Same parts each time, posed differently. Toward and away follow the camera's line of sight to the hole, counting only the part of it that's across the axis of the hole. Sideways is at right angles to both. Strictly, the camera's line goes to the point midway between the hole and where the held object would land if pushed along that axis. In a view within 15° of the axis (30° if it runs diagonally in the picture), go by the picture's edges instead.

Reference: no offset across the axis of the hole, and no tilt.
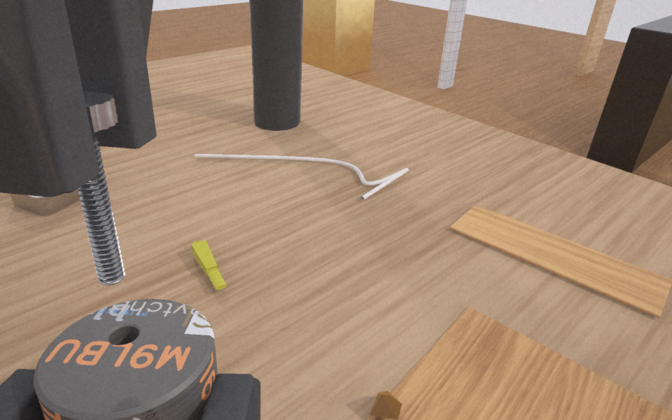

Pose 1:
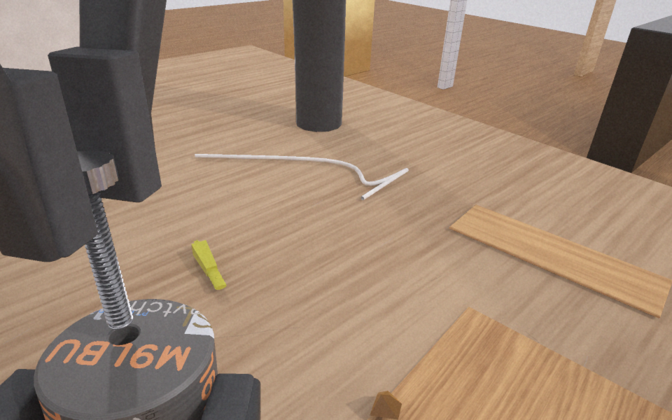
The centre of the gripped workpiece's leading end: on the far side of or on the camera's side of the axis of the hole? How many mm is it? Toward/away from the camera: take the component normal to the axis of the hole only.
0 mm
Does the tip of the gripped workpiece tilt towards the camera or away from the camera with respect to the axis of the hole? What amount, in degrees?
1 degree towards
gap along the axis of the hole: 4 mm

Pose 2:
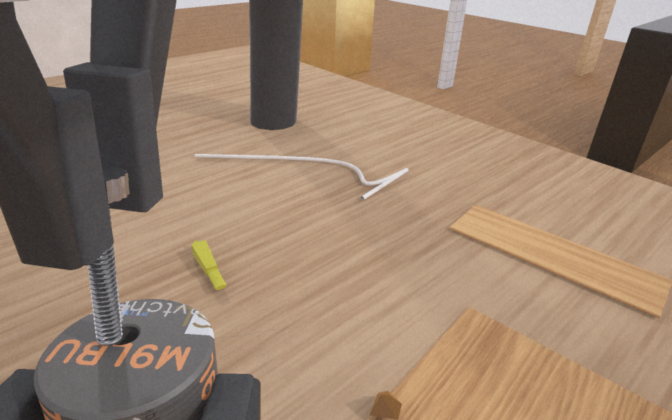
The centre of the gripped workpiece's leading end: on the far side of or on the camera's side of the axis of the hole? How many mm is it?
1 mm to the camera's side
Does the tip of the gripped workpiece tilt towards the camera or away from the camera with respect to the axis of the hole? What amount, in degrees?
5 degrees towards
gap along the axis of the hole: 0 mm

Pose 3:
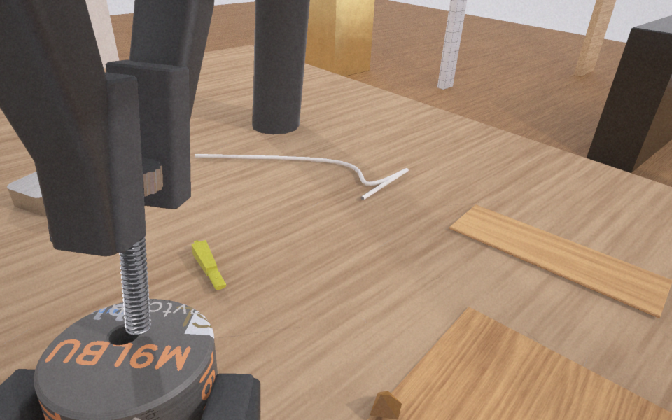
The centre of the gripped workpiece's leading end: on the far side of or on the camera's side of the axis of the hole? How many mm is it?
2 mm to the camera's side
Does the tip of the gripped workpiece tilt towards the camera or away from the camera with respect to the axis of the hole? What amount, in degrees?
3 degrees towards
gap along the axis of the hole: 2 mm

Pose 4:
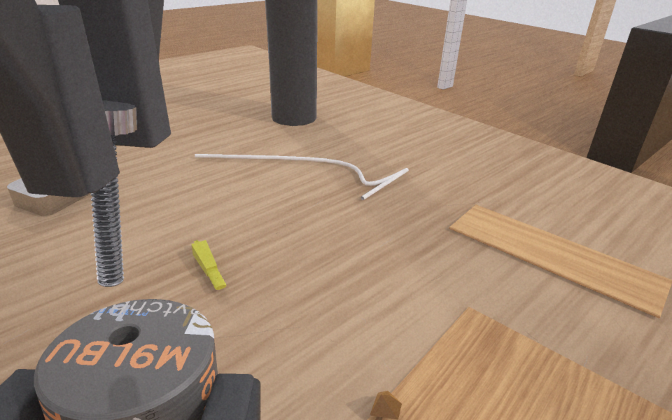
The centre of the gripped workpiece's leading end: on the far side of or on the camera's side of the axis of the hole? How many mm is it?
3 mm to the far side
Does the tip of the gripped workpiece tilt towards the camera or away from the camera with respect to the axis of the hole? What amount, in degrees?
4 degrees towards
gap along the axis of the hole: 14 mm

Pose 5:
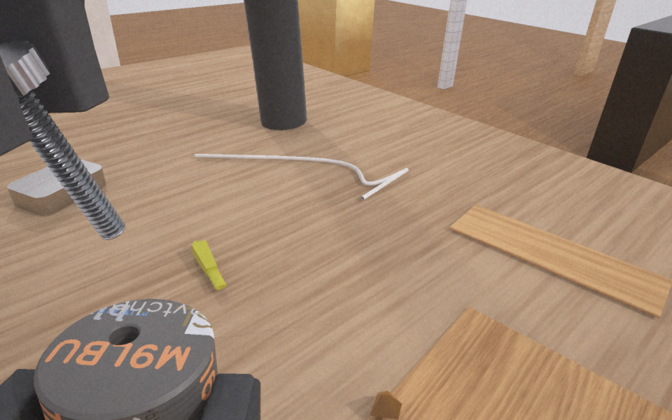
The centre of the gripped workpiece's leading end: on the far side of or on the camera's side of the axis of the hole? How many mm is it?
2 mm to the far side
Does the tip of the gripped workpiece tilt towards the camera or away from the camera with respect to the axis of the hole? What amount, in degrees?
10 degrees away
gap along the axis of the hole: 28 mm
